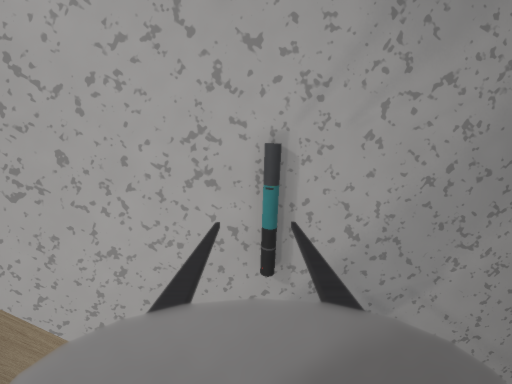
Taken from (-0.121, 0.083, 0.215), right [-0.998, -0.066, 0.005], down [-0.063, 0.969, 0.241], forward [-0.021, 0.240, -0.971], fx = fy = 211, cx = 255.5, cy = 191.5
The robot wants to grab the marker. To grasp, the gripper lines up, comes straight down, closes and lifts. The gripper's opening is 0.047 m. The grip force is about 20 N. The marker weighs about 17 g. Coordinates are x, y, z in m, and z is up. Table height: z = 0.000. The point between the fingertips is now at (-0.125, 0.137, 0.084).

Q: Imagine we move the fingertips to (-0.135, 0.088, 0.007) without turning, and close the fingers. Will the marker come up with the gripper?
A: Yes
